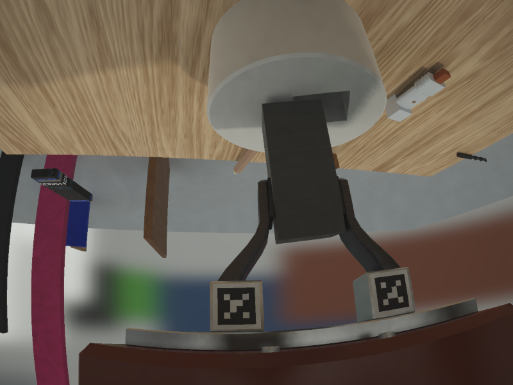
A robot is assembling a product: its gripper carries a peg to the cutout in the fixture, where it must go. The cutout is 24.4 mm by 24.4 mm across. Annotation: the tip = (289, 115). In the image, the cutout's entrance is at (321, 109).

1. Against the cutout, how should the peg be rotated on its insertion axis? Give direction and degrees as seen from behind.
Anticlockwise 11°
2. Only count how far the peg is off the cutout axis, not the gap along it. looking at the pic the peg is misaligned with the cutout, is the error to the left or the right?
to the left
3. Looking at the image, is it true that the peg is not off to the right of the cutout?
Yes
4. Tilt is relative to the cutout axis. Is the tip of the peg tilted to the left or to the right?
The tip is tilted to the left.
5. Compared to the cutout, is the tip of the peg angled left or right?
Left.
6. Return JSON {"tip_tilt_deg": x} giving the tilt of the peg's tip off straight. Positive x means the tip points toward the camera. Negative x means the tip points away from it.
{"tip_tilt_deg": 4}
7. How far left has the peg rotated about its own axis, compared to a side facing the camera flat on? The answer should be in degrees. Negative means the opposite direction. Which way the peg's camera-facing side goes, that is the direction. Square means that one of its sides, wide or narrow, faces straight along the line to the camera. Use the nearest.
-9
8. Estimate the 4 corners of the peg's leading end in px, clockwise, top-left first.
(262, 103), (321, 99), (311, 125), (262, 129)
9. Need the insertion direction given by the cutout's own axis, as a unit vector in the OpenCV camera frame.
[-0.04, -0.96, 0.29]
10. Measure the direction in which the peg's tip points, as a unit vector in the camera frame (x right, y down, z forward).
[-0.10, -0.97, 0.24]
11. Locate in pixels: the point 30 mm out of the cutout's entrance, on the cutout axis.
(330, 172)
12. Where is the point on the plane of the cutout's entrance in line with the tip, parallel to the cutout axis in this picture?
(289, 112)
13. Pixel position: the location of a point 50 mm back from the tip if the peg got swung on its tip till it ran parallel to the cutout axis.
(299, 229)
